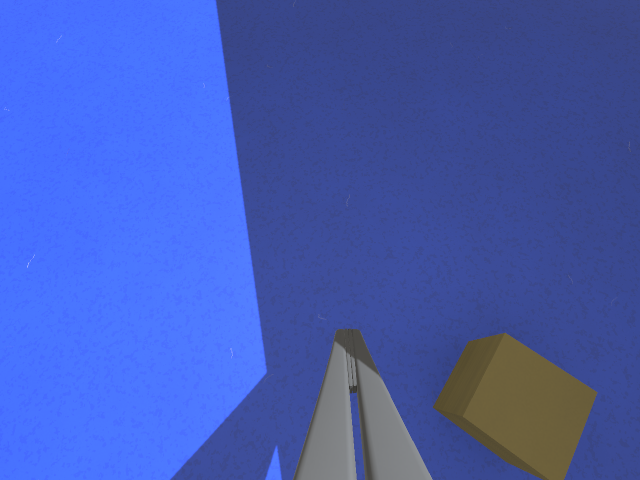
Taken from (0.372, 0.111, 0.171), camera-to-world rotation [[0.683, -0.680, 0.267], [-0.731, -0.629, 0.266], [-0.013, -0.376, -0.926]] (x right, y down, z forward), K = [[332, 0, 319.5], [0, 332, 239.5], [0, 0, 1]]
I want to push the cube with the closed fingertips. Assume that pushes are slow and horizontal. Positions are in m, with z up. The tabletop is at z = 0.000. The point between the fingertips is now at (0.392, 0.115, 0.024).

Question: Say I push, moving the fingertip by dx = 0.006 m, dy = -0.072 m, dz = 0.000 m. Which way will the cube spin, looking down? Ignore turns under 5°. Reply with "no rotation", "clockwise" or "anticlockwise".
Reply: anticlockwise

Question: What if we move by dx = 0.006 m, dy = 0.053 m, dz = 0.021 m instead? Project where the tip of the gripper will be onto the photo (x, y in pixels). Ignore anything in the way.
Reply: (264, 227)
